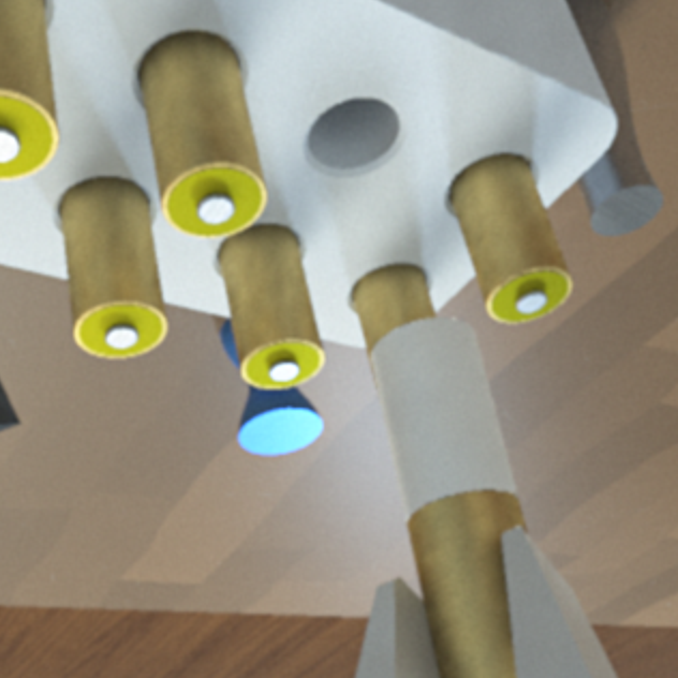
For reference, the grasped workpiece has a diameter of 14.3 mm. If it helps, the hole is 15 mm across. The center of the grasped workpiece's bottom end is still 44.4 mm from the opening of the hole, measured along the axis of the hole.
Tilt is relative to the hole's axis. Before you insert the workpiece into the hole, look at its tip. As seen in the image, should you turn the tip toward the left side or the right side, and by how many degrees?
The left side, 2.3 degrees
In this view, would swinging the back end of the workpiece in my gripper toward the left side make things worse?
Yes
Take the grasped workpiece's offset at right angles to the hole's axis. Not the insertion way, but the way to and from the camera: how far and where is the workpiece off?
6.0 mm too close to the camera
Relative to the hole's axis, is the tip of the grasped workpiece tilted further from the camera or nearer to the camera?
Nearer
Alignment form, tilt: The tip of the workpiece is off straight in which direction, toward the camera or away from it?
The tip is off straight by 2.9° toward the camera.
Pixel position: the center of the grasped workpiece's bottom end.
(422, 345)
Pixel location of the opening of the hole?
(355, 138)
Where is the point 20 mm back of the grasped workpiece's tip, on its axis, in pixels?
(454, 479)
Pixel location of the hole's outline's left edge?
(310, 153)
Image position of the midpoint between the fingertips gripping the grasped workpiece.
(473, 578)
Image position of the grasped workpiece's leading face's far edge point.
(429, 370)
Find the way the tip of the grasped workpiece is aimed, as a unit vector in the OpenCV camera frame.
[-0.15, -0.90, 0.40]
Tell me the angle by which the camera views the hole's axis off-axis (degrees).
46.6
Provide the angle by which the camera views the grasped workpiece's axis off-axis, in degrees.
60.3
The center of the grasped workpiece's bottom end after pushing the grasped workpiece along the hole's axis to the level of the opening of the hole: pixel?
(354, 109)
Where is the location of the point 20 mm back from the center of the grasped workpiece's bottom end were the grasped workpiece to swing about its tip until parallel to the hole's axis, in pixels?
(459, 474)
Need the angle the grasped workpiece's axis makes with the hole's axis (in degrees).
3.7
